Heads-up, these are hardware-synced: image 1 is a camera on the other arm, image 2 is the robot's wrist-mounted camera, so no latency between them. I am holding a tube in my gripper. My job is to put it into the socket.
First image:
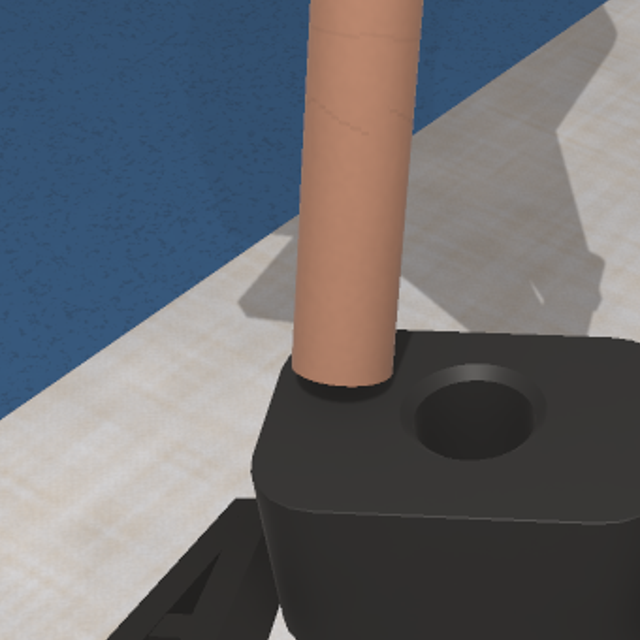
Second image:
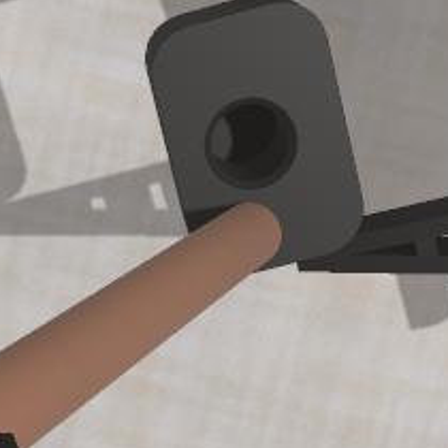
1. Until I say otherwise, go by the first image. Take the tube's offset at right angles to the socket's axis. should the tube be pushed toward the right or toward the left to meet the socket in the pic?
toward the right
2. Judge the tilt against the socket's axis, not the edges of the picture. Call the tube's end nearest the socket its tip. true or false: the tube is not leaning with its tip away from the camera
true
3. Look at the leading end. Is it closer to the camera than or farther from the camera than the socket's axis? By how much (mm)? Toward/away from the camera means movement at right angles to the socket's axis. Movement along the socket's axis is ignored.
Farther, 5 mm
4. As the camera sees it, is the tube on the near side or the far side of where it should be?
the far side
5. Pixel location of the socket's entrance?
[473, 410]
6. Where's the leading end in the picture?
[342, 367]
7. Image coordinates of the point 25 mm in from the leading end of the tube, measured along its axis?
[362, 76]
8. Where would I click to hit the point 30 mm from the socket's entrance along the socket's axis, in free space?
[451, 93]
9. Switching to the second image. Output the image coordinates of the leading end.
[250, 234]
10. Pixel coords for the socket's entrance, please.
[250, 144]
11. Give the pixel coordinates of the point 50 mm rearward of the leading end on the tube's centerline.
[135, 314]
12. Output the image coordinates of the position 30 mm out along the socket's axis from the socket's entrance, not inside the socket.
[278, 184]
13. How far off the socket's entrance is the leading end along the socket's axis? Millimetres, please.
2 mm
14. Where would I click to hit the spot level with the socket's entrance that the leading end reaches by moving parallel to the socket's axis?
[248, 231]
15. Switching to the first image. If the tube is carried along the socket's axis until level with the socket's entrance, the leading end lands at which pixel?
[344, 382]
